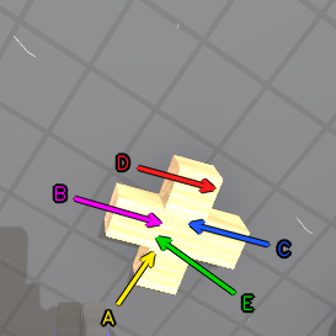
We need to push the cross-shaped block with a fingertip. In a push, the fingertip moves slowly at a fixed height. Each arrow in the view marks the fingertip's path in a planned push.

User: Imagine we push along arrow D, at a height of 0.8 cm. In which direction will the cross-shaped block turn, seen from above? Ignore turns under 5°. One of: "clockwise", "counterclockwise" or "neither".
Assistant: clockwise
